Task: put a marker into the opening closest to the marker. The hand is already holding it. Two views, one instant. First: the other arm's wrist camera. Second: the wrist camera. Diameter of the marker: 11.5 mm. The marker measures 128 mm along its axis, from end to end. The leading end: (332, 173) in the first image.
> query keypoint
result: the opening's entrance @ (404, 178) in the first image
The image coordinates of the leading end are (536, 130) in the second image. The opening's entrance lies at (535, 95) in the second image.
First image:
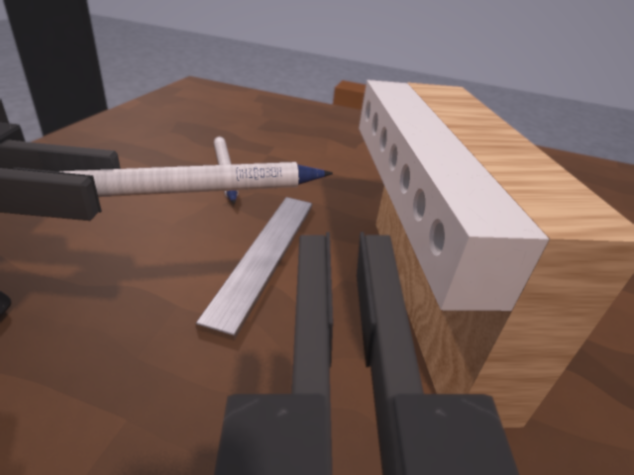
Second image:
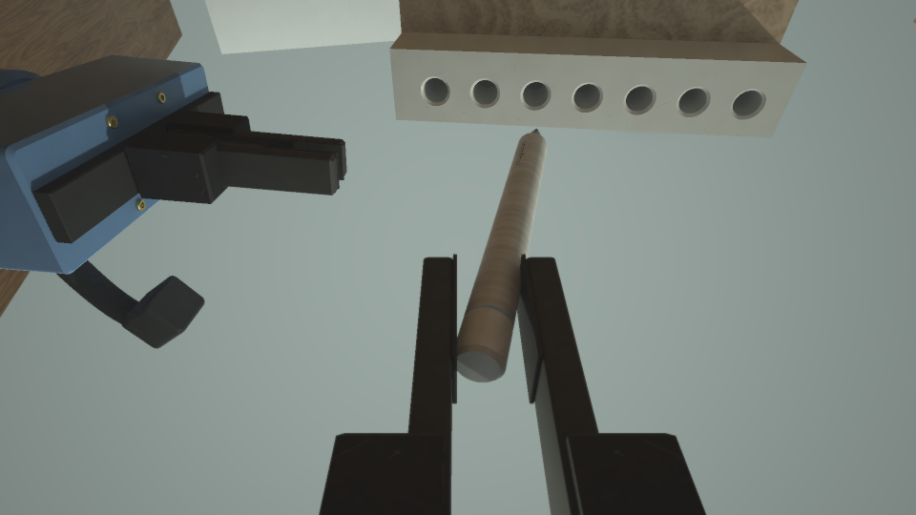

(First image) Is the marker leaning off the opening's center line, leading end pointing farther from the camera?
Yes
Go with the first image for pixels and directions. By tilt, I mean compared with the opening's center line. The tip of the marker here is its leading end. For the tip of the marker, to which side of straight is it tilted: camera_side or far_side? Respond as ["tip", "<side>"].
["tip", "far_side"]
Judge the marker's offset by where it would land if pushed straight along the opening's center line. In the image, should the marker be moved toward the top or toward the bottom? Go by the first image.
Bottom
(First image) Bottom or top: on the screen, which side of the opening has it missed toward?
top
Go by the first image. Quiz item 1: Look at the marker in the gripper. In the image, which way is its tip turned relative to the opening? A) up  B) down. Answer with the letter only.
A
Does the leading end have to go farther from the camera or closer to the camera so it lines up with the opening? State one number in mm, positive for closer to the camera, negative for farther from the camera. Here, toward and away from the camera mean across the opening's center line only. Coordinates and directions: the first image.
-0.5
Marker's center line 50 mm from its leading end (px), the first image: (224, 178)
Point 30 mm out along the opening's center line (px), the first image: (344, 175)
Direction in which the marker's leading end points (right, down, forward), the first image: [0.98, -0.07, 0.20]
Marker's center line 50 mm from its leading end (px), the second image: (522, 186)
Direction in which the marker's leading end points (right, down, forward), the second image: [0.23, -0.59, 0.77]
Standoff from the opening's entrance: 35.9 mm
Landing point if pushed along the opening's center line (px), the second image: (535, 97)
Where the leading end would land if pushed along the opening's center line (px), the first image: (405, 177)
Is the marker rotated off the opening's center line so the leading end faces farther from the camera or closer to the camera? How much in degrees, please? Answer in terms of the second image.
Farther, 4°
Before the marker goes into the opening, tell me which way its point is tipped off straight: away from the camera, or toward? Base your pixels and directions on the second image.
Away
